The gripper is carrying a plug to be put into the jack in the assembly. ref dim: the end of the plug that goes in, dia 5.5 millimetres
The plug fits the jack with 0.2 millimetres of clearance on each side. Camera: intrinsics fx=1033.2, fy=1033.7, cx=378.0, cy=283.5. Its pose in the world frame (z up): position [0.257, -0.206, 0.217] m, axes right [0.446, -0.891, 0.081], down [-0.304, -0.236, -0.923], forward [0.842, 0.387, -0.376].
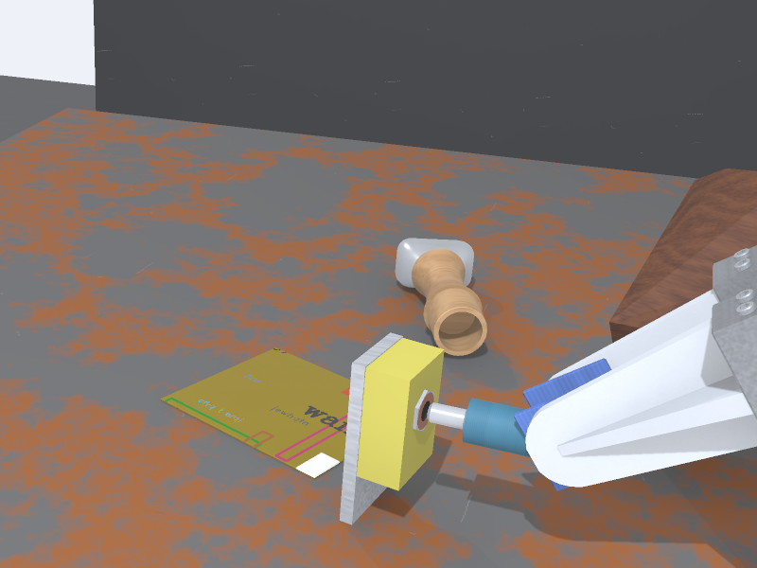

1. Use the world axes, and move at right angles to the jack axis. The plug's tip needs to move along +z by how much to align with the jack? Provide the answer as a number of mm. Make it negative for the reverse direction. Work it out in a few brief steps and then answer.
Move down in the image ≈ 0.1 mm, along [-0.51, 0.00, -0.86]
Move farther from the camera ≈ 2.2 mm, along [0.86, 0.00, -0.51]
z: 0.1 × -0.86 + 2.2 × -0.51 = -1.2 mm
So: -1.2
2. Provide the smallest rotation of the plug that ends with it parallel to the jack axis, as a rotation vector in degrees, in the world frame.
[0, 0, -9]
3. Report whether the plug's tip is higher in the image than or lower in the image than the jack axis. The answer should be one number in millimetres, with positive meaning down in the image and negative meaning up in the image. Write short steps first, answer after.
Tip at [428, 411], jack at [425, 410]
Gap along the axis ≈ 1.7 mm
Pushed straight in, it lands at [423, 409]
Its miss has a component of 0.3 px up in the image
Scale that way ≈ 3.64 px/mm
Offset = 0.3 / 3.64 = 0.1 mm
So: -0.1
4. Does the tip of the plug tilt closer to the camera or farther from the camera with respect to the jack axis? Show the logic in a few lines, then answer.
If it were straight, the plug would be seen about 72° from end-on
It's seen about 80° from end-on
Its back end leans 80 - 72 = 8° farther from the camera, so its tip points closer to the camera
So: closer
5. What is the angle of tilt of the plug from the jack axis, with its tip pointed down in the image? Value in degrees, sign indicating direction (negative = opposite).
5
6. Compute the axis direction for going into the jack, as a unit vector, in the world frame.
[0.00, 1.00, 0.00]
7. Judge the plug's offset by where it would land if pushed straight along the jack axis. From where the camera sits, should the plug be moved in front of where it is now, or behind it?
behind
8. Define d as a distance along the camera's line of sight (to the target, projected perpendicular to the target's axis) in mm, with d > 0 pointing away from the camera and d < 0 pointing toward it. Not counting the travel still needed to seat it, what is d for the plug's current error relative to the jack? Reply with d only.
-2.2
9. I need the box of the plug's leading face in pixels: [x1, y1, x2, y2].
[427, 404, 430, 418]
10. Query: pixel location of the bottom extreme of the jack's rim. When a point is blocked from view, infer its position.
[422, 421]
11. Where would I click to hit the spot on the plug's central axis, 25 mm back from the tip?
[518, 431]
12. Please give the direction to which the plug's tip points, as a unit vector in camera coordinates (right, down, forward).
[-0.95, -0.18, 0.24]
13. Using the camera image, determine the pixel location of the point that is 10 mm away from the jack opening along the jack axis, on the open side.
[458, 421]
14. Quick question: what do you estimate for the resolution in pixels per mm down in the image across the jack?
3.6
